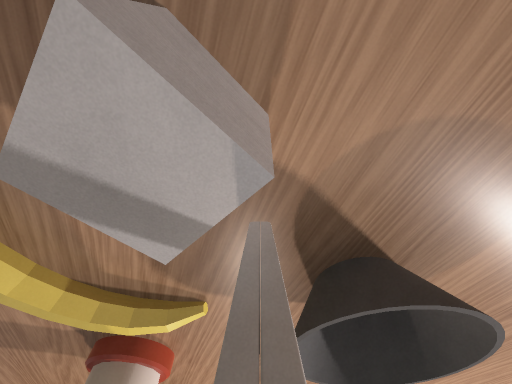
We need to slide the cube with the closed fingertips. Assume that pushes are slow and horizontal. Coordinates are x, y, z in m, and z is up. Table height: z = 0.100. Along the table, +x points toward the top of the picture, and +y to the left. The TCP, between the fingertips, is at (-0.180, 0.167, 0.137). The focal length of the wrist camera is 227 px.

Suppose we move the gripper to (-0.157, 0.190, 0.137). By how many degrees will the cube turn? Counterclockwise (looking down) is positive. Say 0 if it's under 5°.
0

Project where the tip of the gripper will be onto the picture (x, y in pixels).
(196, 181)
